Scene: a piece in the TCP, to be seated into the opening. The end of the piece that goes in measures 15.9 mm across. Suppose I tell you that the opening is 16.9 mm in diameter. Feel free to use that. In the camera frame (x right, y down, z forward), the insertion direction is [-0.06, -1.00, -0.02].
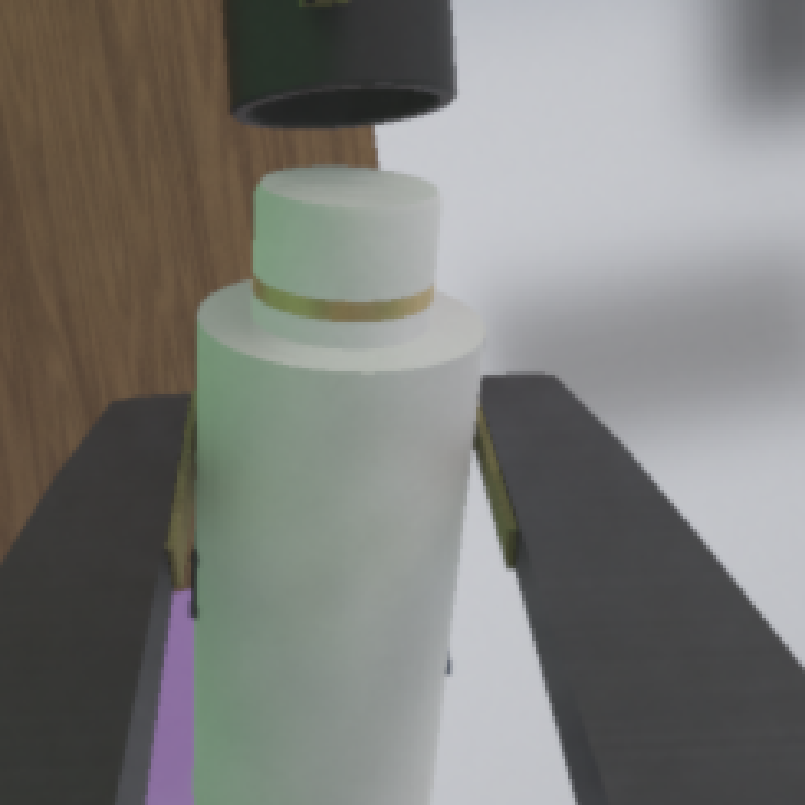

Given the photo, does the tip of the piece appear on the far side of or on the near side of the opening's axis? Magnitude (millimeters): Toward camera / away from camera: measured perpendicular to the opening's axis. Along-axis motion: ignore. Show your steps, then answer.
Tip at (349, 185), opening at (342, 109)
Gap along the axis ≈ 7.6 mm
Pushed straight in, it lands at (343, 94)
Its miss has a component of 14.5 px to the near side
Scale that way ≈ 2.27 px/mm
Offset = 14.5 / 2.27 = 6.4 mm
Answer: near side, 6.4 mm
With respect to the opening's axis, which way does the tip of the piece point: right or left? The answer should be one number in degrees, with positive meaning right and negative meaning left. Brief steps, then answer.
Tip at (349, 185)
50 mm back along its center line: (318, 667)
If it were straight, that would be at (385, 768)
The difference has a component of 65.1 px left
At about 10.67 px/mm, that's 65.1 / 10.67 = 6.1 mm
Its back end leans asin(6.1 / 50) = 7° that way, so its tip points right
Answer: +7
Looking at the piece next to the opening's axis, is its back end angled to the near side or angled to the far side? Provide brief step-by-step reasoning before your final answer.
If it were straight, the piece would be seen about 83° from end-on
It's seen about 103° from end-on
Its back end leans 103 - 83 = 20° to the far side, so its tip points to the near side
Answer: far side
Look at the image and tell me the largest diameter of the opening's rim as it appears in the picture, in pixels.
187 px
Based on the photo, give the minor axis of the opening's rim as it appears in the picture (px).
36 px
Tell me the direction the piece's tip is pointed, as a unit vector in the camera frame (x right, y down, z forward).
[0.04, -0.93, -0.36]
